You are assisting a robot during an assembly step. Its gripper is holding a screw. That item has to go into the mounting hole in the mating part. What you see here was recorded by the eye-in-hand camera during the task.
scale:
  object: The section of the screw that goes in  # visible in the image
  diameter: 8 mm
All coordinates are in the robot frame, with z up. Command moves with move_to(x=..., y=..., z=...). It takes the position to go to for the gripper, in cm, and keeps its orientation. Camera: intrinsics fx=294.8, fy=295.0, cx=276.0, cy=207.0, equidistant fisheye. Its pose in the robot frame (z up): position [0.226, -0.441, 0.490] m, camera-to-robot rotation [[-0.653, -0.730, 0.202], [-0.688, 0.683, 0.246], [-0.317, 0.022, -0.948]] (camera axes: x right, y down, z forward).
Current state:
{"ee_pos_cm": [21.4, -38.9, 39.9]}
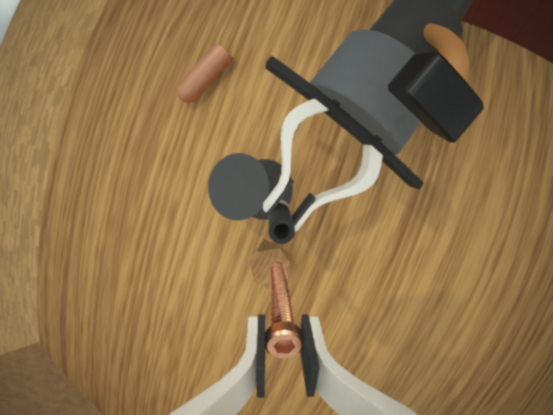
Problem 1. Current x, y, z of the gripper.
[21.4, -38.9, 39.9]
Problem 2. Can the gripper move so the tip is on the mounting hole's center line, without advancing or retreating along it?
move_to(x=21.8, y=-39.7, z=40.0)
